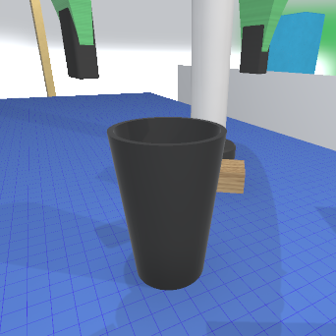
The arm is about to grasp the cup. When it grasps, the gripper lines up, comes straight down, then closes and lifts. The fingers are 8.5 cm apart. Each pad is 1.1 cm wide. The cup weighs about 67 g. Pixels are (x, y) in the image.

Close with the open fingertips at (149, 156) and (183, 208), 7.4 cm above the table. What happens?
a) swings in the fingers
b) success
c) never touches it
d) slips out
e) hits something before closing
b
